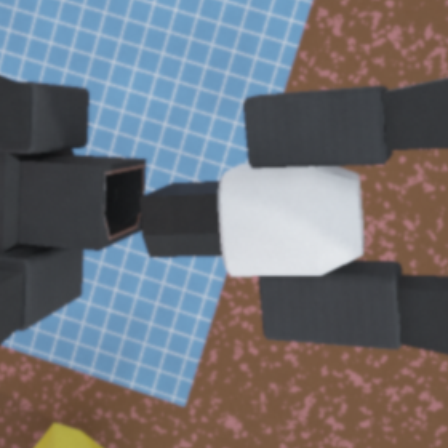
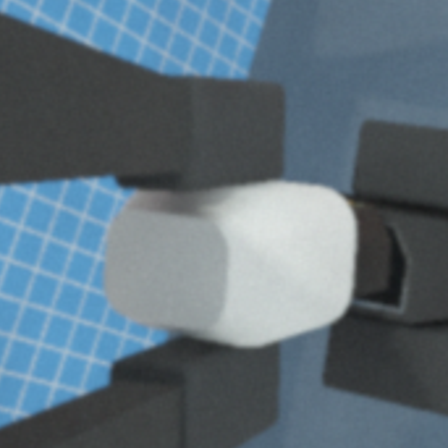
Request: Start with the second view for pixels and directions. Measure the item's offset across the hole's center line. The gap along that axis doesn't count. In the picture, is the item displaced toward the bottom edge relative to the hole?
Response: No
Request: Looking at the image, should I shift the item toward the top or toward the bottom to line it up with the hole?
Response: Shift it toward the bottom of the image.
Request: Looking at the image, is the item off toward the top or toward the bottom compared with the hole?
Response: It's off toward the top of the image.
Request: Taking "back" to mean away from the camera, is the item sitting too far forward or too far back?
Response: too far forward
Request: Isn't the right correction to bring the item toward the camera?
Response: No
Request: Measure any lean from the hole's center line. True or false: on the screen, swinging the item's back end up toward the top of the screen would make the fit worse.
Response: False
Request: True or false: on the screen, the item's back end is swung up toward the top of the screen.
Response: False
